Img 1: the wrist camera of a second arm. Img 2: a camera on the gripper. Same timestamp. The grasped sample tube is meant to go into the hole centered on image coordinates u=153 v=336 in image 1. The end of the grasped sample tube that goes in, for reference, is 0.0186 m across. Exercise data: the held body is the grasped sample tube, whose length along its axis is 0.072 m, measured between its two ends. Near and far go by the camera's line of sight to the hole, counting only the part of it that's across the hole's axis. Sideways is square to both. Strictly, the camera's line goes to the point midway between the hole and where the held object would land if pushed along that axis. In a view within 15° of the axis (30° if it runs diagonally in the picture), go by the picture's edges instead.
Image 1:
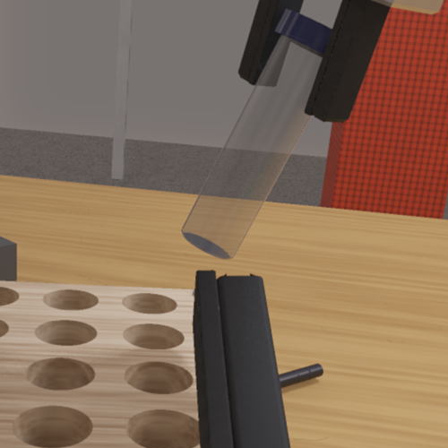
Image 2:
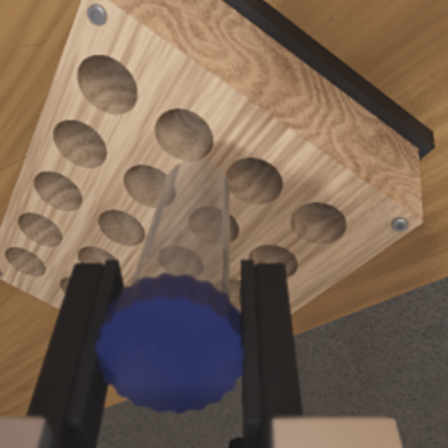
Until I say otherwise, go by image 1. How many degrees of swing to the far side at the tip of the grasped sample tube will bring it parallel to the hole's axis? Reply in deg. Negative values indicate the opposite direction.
2

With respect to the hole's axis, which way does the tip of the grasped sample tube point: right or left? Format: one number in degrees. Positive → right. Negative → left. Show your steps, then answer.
Tip at (206, 245)
50 mm back along its center line: (284, 98)
If it were straight, that would be at (222, 81)
The difference has a component of 64.2 px right
At about 3.45 px/mm, that's 64.2 / 3.45 = 18.6 mm
Its rear end leans asin(18.6 / 50) = 22° that way, so its tip points left
So: -22

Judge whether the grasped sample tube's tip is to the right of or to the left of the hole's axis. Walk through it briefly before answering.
Tip at (206, 245), hole at (153, 336)
Gap along the axis ≈ 35.4 mm
Pushed straight in, it lands at (196, 348)
Its miss has a component of 43.7 px right
Scale that way ≈ 3.01 px/mm
Offset = 43.7 / 3.01 = 14.5 mm
So: right

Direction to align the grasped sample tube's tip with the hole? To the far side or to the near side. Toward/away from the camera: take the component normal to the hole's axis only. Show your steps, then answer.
Image 1: tip at (206, 245), hole at (153, 336)
Image 2: tip at (196, 190), hole at (183, 136)
Let g be the gap along the axis, d the offset away from image 1's camera, and s the offset to the right in image 1
s ≈ 14.5 mm
In image 1 it looks 29.2 mm out along the axis: 0.91 g + 0.41 d - 0.01 s = 29.2
In image 2 it looks 9.8 mm across the axis (right is positive): -0.98 d + 0.22 s = 9.8
Solving: g = 35.3 mm, d = -6.7 mm
So: far side
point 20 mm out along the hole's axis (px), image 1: (157, 280)
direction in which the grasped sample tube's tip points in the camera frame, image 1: [-0.43, 0.85, 0.29]
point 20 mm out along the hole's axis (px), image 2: (166, 171)
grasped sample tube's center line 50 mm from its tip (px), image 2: (182, 284)
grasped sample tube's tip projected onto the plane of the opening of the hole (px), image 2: (224, 122)

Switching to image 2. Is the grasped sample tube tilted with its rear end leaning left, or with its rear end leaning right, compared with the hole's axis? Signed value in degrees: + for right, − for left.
4
